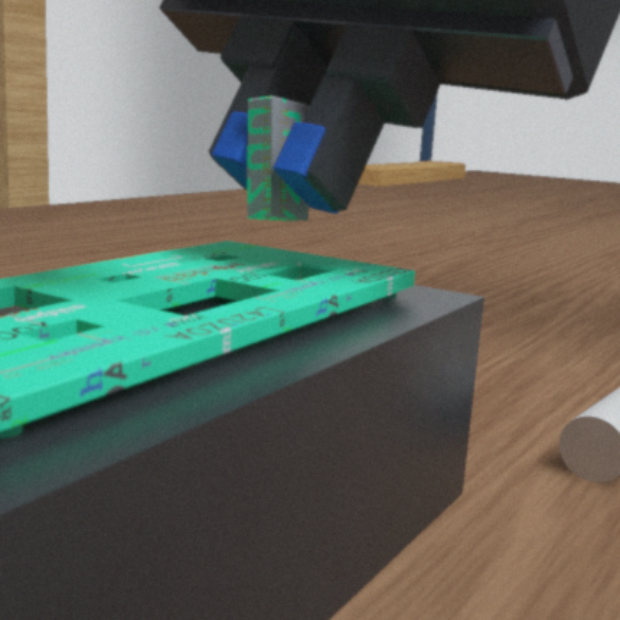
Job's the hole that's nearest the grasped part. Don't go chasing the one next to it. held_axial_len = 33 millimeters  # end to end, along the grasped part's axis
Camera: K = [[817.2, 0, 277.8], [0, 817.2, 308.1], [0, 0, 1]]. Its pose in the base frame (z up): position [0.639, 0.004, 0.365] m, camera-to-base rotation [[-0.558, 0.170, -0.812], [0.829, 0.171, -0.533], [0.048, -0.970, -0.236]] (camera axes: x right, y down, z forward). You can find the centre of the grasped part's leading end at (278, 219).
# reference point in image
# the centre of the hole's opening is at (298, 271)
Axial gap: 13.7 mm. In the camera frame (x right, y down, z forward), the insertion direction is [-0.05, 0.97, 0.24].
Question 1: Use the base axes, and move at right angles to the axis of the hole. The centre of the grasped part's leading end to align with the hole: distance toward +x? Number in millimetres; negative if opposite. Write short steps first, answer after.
Move to the right ≈ 6.5 mm, along [-0.54, 0.84, 0.00]
Move further from the camera ≈ -3.9 mm, along [-0.84, -0.54, 0.00]
x: 6.5 × -0.54 + -3.9 × -0.84 = -0.2 mm
So: -0.2

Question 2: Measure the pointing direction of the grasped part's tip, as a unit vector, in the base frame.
[0.12, 0.13, -0.98]

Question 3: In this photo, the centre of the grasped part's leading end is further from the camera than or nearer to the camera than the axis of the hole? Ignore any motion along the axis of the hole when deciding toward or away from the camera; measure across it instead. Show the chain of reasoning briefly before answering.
Tip at (278, 219), hole at (298, 271)
Gap along the axis ≈ 13.7 mm
Pushed straight in, it lands at (276, 267)
Its miss has a component of 2.6 px further from the camera
Scale that way ≈ 0.66 px/mm
Offset = 2.6 / 0.66 = 3.9 mm
So: Further

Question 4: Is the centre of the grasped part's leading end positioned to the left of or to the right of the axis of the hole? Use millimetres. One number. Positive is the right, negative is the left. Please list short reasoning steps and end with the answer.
Tip at (278, 219), hole at (298, 271)
Gap along the axis ≈ 13.7 mm
Pushed straight in, it lands at (276, 267)
Its miss has a component of 22.7 px to the left
Scale that way ≈ 3.5 px/mm
Offset = 22.7 / 3.5 = 6.5 mm
So: -6.5

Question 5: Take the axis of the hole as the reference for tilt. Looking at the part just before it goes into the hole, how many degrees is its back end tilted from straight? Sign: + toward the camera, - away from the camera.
-10°

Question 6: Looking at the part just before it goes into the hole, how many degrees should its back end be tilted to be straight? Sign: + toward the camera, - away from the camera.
+10°

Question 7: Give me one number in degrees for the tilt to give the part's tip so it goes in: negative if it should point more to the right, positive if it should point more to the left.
+2°
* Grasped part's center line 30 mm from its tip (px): (279, 112)
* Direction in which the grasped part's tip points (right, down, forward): [-0.01, 1.00, 0.07]
